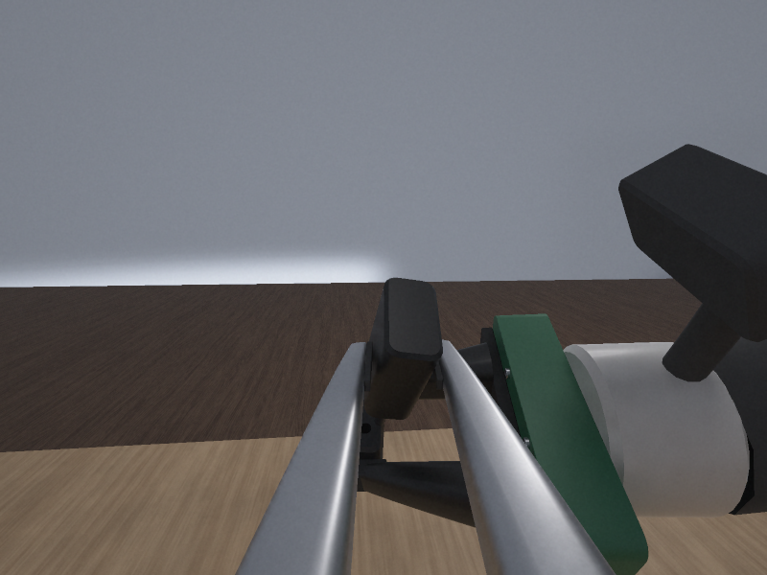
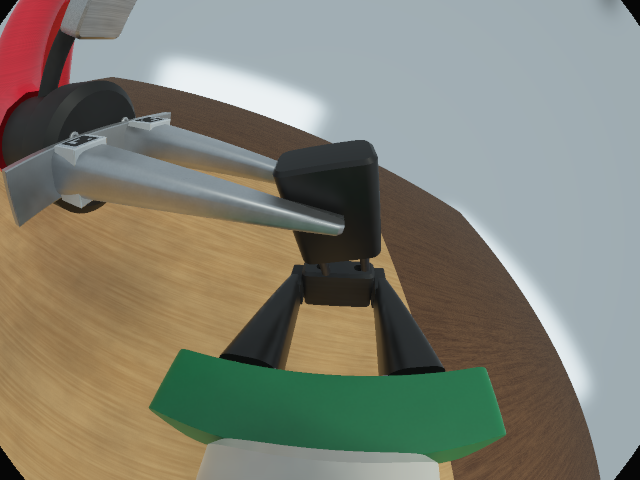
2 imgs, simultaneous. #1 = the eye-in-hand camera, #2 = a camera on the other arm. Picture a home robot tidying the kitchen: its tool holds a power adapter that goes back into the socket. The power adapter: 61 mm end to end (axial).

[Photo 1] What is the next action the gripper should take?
Tilt the power adapter's tail end 11.6° to the left and 10.4° away from the viewer, pivoting on its tip. Twist it 3.0° clockwise, as seen from its tail end. Shift the power adapter 0.0057 m to the left and 0.0021 m toward the viewer. Then slide it straight in.
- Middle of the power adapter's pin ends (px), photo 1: x=379, y=400
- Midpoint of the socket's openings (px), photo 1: x=367, y=408
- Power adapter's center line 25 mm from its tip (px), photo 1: x=391, y=370
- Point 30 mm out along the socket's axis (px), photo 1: x=362, y=362
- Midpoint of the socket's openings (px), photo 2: x=340, y=267
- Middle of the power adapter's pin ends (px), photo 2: x=345, y=270
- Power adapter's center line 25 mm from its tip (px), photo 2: x=339, y=233
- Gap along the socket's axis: 0.0021 m
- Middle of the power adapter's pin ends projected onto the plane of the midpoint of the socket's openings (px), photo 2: x=345, y=274
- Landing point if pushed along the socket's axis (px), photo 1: x=379, y=403

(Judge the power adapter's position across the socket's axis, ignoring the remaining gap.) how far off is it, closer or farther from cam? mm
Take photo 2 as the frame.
closer, 5.4 mm

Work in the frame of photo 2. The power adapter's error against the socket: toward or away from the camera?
Toward
